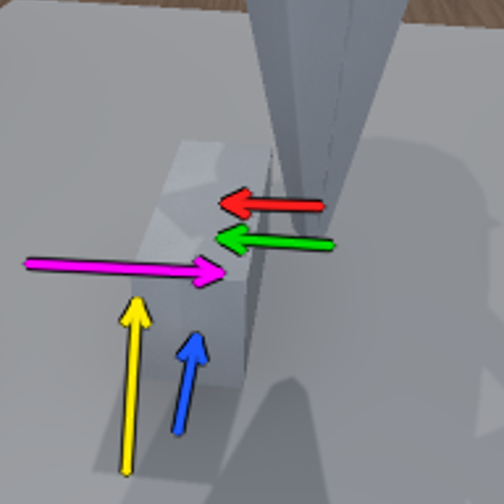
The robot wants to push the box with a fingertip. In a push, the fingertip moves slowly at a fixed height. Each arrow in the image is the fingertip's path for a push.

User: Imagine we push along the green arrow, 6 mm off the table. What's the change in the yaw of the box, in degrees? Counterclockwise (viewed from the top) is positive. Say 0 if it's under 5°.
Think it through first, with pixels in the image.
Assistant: The push goes from [330, 245] to [221, 238].
In the image, it goes mostly left.
The center of mass is at [209, 252]. Projected to the push's height, it's at [209, 284].
The push's line passes above the center of mass.
Pushing left, above the center of mass, turns it counterclockwise.
Answer: 27
